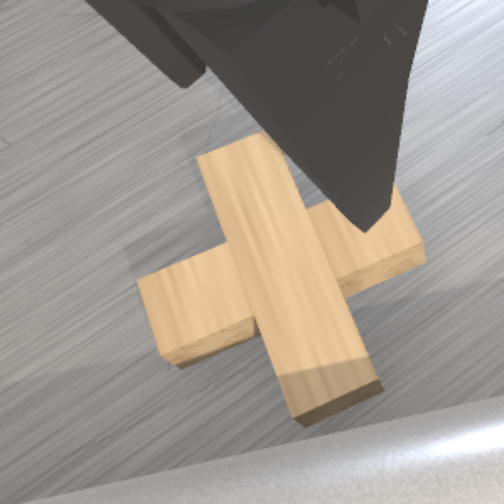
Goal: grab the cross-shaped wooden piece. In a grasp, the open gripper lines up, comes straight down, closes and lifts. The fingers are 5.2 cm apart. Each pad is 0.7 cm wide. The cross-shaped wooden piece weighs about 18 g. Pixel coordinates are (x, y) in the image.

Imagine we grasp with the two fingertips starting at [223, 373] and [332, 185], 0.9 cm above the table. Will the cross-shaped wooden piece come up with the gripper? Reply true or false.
true
